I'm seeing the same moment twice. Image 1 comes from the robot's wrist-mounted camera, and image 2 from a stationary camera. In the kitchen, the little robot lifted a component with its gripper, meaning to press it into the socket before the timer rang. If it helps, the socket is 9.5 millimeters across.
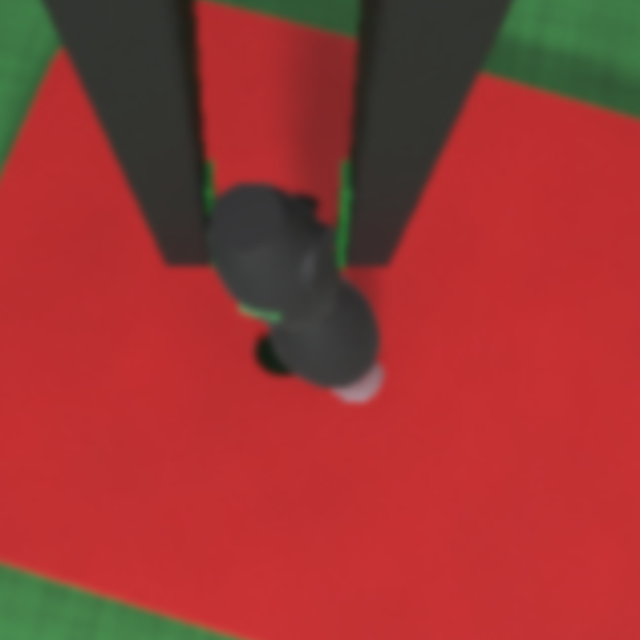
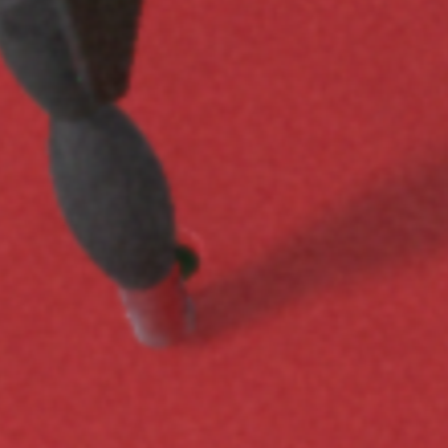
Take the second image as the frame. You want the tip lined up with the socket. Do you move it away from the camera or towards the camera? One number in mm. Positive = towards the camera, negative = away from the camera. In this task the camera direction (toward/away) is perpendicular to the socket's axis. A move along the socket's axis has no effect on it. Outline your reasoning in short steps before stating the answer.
The second image: tip at x=167, y=325, socket at x=167, y=256
The first image: tip at x=355, y=375, socket at x=284, y=347
Let g be the gap along the axis, d the offset away from the second image's camera, and s the offset to the right in the second image
s ≈ -0.8 mm
In the second image it looks -9.0 mm out along the axis: 0.58 g + 0.82 d = -9.0
In the first image it looks 10.8 mm across the axis (right is positive): -0.94 d + 0.35 s = 10.8
Solving: g = 1.1 mm, d = -11.8 mm
Answer: -11.8

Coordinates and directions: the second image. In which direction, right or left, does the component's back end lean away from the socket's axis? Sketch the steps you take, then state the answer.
Tip at x=167, y=325
50 mm back along its center line: x=61, y=66
If it were straight, that would be at x=148, y=95
The difference has a component of 85.0 px left
At about 8.13 px/mm, that's 85.0 / 8.13 = 10.5 mm
Its back end leans asin(10.5 / 50) = 12° that way, so its tip points right
Answer: left

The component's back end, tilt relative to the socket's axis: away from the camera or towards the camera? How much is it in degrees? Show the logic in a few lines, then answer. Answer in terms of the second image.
If it were straight, the component would be seen about 34° from end-on
It's seen about 43° from end-on
Its back end leans 43 - 34 = 9° away from the camera, so its tip points towards the camera
Answer: away, 9°
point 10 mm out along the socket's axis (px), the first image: x=284, y=321
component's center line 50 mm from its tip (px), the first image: x=292, y=282
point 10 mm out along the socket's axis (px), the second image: x=164, y=212
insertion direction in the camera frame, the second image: [0.05, 0.64, 0.76]
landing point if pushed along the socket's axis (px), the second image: x=167, y=330
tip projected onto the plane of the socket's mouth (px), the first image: x=355, y=378

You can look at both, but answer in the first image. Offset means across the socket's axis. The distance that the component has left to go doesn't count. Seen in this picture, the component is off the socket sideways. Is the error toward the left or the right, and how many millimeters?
Toward the right, 11.1 mm
